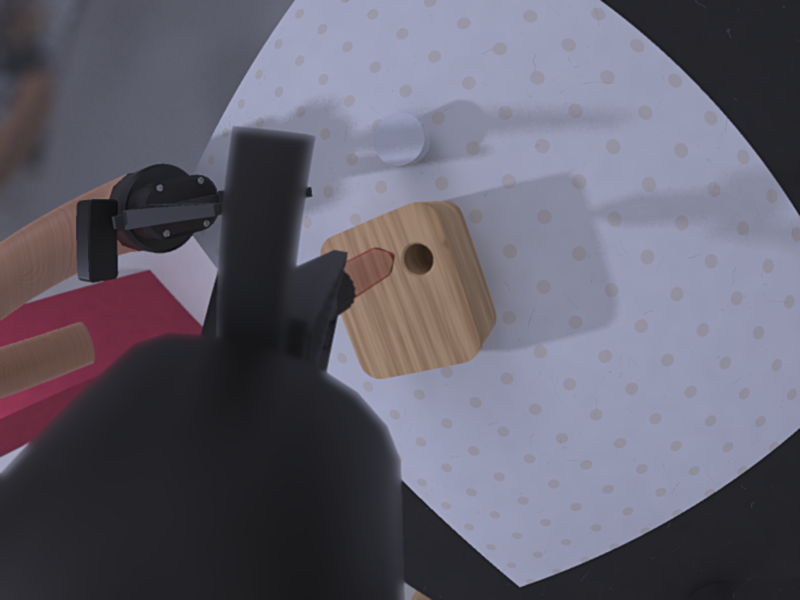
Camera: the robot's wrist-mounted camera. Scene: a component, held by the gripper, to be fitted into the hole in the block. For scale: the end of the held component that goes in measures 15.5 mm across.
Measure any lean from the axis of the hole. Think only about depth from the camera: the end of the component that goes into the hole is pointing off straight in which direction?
Toward the camera

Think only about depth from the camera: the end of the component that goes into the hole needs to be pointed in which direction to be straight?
Away from the camera

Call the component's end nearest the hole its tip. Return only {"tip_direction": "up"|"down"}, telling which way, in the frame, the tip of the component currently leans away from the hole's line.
{"tip_direction": "up"}

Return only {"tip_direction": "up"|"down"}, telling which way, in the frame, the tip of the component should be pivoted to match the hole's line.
{"tip_direction": "down"}

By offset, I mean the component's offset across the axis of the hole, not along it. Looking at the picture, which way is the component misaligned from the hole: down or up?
Up

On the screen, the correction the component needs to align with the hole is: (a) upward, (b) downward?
(b) downward

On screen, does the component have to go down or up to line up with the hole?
Down

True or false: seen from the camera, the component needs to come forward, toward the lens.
True

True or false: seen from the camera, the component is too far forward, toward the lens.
False

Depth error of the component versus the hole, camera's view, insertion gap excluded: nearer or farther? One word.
farther
